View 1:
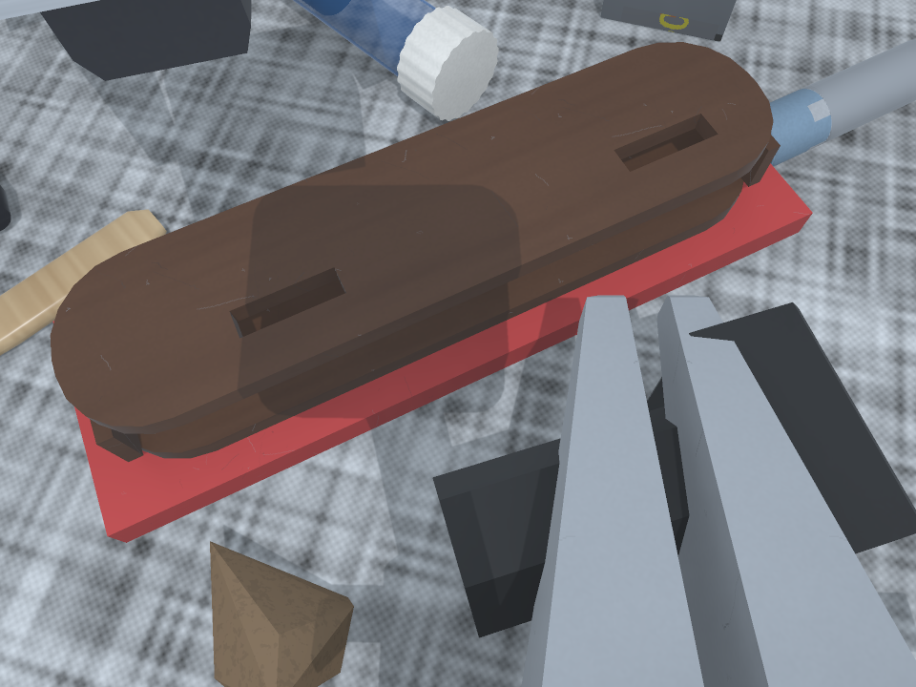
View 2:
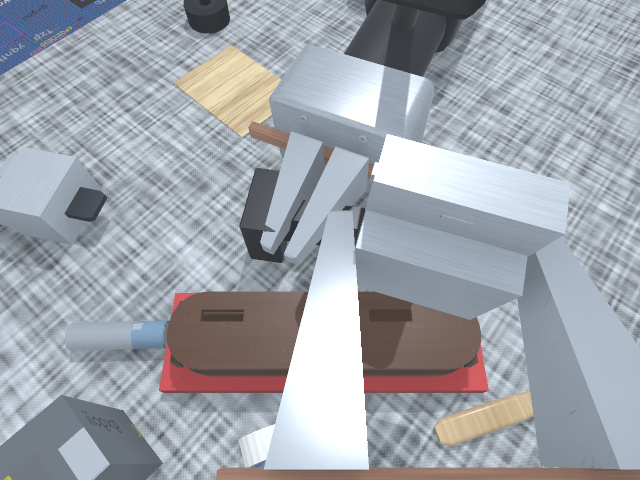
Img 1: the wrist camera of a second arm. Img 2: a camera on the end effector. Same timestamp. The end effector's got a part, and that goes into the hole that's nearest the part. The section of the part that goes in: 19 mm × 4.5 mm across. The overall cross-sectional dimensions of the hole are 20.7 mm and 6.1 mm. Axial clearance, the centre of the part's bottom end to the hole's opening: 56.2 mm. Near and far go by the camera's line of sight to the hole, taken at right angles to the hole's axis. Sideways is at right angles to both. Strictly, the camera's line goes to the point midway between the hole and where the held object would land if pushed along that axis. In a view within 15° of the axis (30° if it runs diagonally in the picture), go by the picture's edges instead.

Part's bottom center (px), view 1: x=177, y=56
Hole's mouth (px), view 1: x=288, y=302
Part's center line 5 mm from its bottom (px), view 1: x=155, y=14
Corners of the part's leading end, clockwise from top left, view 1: x=109, y=59, x=247, y=32, x=247, y=53, x=105, y=81
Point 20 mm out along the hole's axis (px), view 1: x=255, y=242
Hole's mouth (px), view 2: x=390, y=315
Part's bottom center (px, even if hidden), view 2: x=406, y=267
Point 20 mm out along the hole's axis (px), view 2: x=397, y=301
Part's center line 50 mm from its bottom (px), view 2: x=449, y=211
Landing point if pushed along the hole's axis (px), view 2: x=385, y=314
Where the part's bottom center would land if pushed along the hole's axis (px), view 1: x=301, y=299
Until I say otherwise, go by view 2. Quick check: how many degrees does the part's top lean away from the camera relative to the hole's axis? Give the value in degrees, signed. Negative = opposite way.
-6
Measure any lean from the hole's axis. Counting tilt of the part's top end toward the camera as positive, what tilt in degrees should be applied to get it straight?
-6°
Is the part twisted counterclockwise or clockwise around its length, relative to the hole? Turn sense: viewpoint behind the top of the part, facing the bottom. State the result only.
Clockwise
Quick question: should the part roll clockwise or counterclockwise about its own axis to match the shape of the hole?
Counterclockwise
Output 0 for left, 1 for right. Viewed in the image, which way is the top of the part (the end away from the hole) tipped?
1
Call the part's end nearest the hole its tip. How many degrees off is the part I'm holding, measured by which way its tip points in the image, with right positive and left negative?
-5°
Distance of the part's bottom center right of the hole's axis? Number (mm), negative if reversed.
-2
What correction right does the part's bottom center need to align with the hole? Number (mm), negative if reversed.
+2
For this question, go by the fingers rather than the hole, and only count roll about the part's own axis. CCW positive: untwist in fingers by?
+17°
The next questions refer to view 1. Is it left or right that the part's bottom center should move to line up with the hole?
Left
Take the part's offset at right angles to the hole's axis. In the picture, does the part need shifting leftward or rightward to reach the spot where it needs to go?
It needs shifting leftward.
